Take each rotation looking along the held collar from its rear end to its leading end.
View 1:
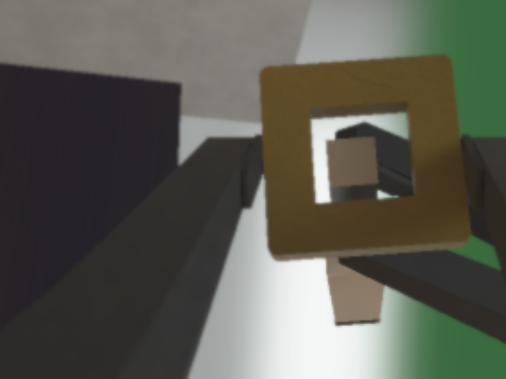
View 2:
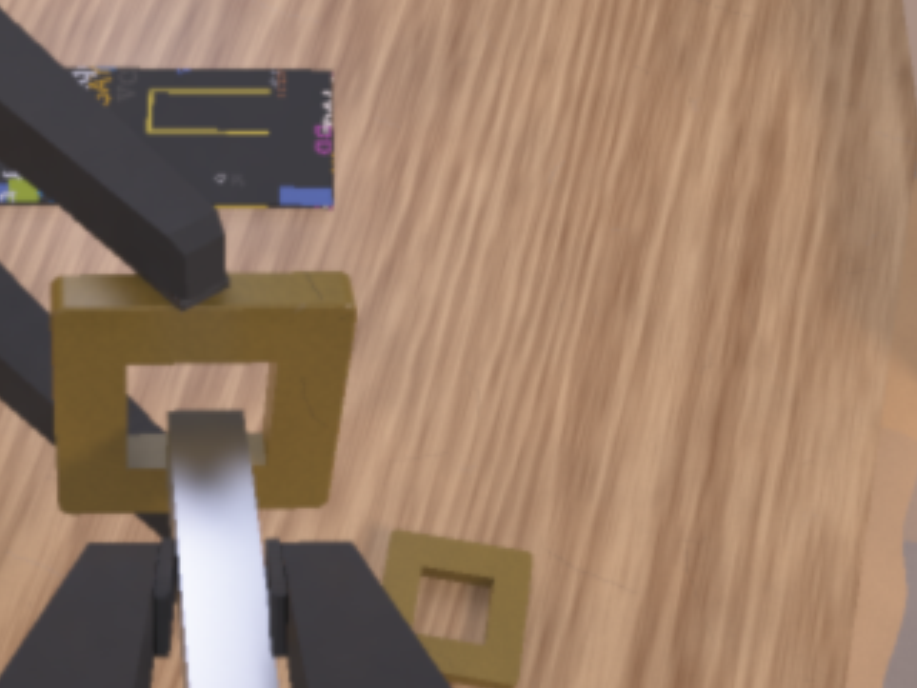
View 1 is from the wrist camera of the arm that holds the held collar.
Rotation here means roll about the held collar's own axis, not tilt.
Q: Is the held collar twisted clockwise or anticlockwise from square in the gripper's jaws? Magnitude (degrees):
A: 4 degrees anticlockwise
